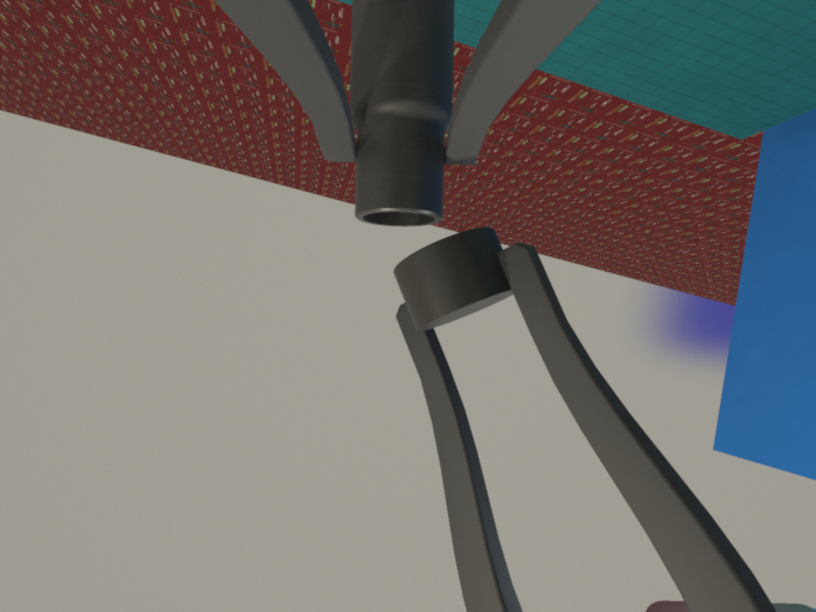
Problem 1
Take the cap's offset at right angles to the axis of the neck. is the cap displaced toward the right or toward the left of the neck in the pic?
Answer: toward the right

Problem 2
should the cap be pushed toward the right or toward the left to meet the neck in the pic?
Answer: toward the left

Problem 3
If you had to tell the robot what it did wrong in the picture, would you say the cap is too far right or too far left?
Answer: I'd say it's too far right.

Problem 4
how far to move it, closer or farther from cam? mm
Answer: closer, 1.7 mm

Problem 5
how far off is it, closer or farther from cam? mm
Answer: farther, 1.7 mm

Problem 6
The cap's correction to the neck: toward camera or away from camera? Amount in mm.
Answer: Toward camera, 1.7 mm.

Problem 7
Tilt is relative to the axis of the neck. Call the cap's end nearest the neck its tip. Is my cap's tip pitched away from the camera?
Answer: Yes.

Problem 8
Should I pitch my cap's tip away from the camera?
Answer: No.

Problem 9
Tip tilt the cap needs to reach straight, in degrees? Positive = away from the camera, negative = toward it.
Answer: -6°

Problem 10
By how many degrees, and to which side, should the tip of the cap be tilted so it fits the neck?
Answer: 23° to the right

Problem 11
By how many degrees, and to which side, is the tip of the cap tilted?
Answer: 23° to the left
